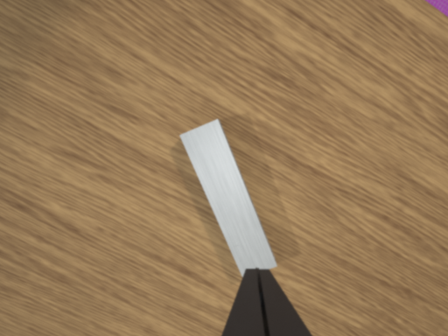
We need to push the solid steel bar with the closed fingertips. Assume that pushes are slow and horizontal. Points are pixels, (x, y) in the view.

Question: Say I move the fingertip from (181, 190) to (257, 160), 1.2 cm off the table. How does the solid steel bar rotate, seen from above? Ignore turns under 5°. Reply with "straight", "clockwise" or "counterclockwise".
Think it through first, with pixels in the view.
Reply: In the view, it goes mostly right.
The center of mass is at (231, 201).
The push's line passes above the center of mass.
Pushing right, above the center of mass, turns it clockwise.
Answer: clockwise
